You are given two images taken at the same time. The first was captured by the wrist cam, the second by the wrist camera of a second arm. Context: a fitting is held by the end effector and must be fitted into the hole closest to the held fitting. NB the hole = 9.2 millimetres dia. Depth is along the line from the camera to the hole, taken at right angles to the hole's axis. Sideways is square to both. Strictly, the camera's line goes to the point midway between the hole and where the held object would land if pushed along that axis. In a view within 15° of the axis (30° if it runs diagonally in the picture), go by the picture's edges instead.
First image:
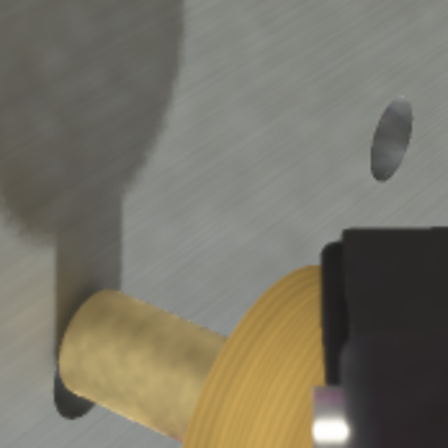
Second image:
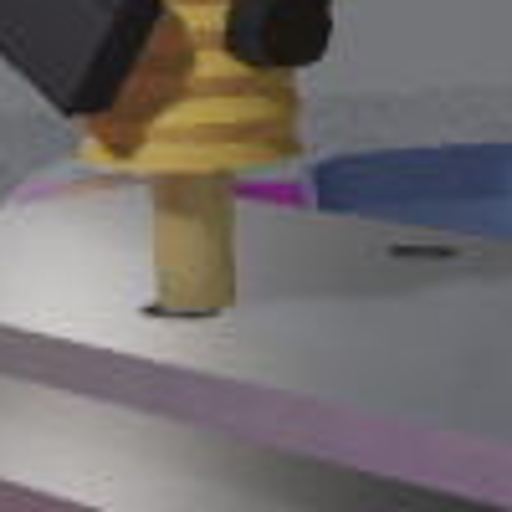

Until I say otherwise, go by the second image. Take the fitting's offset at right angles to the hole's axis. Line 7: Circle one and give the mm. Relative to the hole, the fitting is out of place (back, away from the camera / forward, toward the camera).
Back, away from the camera, 2.0 mm
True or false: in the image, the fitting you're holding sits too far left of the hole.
False
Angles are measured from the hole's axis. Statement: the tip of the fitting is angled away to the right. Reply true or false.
true
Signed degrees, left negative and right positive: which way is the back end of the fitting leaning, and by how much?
-2°
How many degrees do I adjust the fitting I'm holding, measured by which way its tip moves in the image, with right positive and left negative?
-2°
